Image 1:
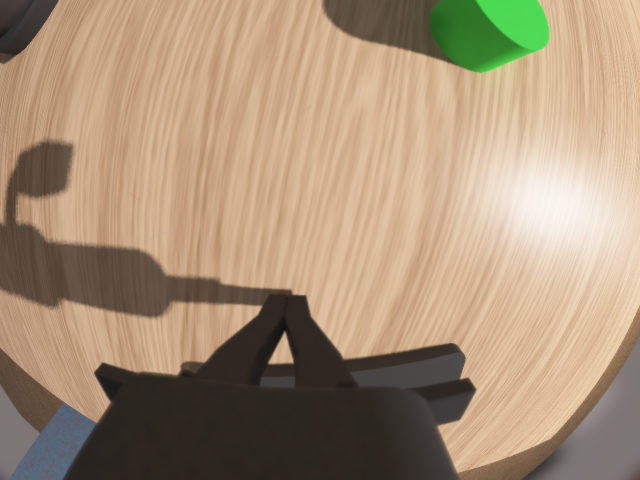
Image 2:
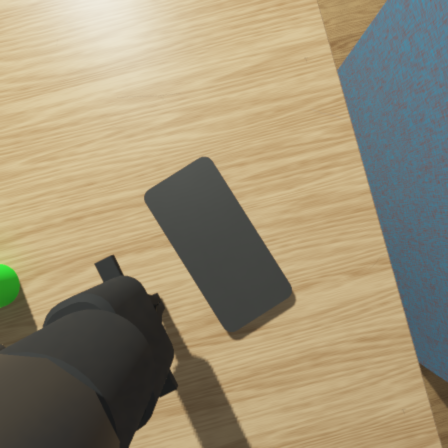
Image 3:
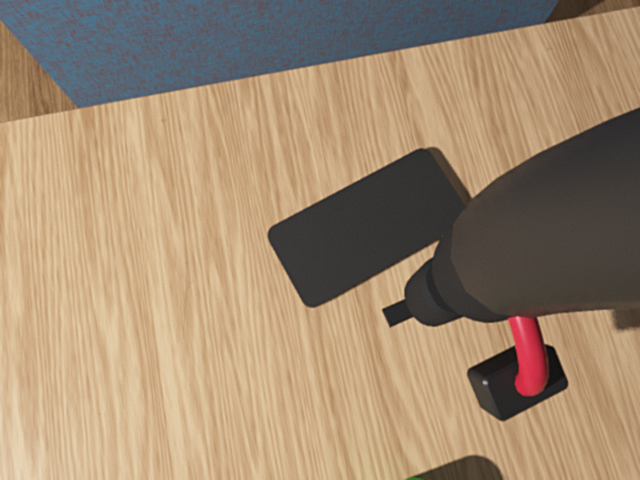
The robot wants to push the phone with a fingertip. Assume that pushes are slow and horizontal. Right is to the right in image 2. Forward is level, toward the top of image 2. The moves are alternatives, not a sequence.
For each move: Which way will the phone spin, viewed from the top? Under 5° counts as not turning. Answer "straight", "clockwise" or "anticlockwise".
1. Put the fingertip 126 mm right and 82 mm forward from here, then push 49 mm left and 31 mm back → clockwise
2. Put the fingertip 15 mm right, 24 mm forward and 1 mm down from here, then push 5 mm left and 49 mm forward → clockwise
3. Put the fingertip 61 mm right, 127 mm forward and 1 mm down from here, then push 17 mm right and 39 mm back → straight
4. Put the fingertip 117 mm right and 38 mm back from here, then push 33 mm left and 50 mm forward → straight
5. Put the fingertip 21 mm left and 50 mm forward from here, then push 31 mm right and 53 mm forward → clockwise
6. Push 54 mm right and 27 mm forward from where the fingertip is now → anticlockwise
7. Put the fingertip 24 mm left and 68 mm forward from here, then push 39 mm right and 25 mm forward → clockwise
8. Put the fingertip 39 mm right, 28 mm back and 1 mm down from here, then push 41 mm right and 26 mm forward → anticlockwise
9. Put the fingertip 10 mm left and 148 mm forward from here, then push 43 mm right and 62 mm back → straight
